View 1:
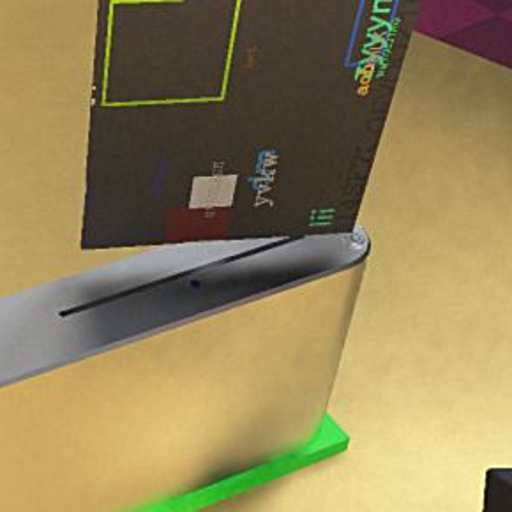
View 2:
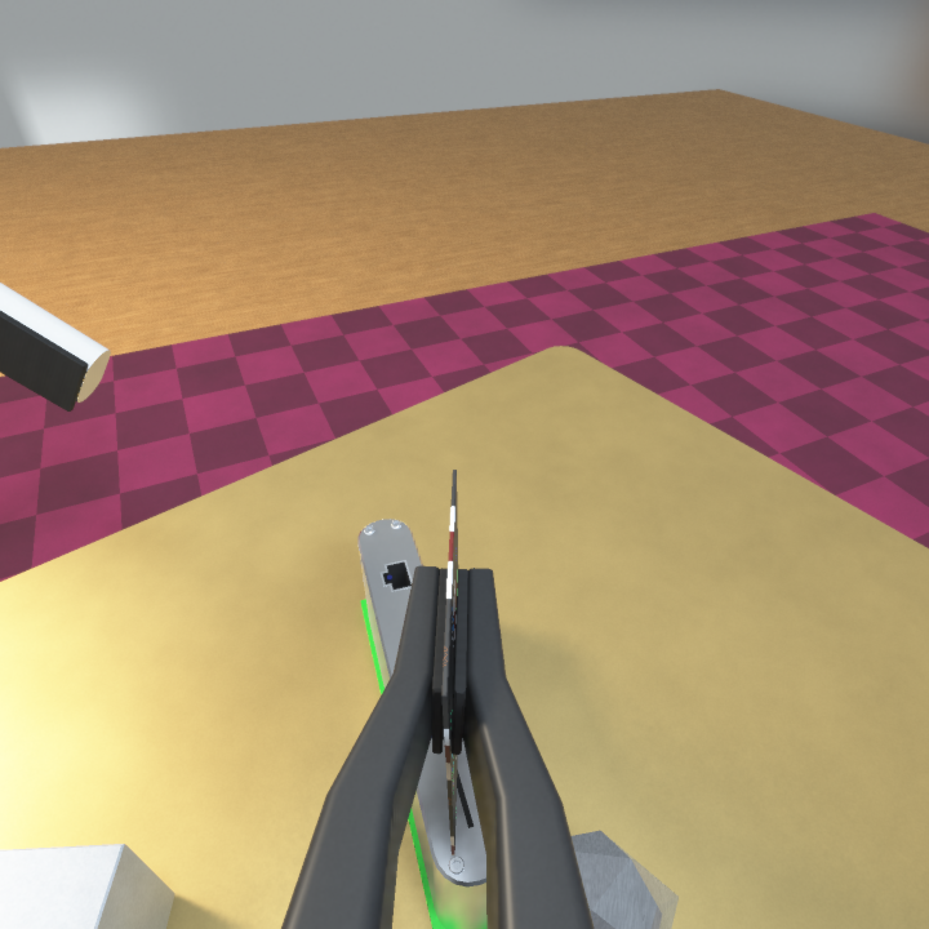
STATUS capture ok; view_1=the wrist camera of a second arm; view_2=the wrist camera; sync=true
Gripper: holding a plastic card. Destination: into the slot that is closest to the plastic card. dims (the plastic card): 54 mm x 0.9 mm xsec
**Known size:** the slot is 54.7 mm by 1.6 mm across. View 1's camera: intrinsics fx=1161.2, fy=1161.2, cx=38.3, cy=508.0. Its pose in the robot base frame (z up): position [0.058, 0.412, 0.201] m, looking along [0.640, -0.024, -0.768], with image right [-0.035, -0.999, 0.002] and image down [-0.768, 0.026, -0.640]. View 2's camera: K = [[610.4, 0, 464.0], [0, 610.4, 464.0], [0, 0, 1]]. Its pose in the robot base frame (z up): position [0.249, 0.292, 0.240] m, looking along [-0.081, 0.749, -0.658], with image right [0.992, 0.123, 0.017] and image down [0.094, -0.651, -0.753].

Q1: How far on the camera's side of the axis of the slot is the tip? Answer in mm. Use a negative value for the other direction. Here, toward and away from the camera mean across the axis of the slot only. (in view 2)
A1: 7.0
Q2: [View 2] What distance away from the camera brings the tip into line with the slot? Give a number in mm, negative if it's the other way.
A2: 7.0
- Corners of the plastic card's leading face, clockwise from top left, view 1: (87, 247), (344, 230), (345, 233), (88, 250)
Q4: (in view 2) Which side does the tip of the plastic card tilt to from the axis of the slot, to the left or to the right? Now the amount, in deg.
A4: 1° right
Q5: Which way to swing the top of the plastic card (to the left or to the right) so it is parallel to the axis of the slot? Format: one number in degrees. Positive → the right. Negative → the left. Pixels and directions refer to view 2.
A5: 1
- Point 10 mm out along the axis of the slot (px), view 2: (443, 716)
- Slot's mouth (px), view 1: (185, 273)
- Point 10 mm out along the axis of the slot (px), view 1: (190, 231)
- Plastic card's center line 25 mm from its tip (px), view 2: (455, 708)
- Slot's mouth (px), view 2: (443, 731)
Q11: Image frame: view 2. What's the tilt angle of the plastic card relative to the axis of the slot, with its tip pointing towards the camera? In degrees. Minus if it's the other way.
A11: -1
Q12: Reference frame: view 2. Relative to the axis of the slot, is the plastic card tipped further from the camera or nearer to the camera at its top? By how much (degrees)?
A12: 1° nearer
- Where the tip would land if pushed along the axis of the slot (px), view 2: (456, 755)
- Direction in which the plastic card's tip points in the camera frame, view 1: [-0.03, 0.63, 0.78]
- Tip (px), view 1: (217, 240)
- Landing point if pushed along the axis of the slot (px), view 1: (215, 258)
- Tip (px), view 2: (456, 748)
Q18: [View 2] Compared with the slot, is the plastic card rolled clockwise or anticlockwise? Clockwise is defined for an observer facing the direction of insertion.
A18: Clockwise
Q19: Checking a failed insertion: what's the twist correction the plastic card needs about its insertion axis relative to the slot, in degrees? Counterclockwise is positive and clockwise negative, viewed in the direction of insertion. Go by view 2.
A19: 18°
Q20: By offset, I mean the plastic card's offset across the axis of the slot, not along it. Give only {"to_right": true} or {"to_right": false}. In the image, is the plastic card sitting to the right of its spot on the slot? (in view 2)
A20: {"to_right": true}
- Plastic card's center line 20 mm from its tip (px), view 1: (234, 151)
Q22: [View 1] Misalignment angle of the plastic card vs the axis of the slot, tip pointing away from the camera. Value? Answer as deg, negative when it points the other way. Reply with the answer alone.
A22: 1
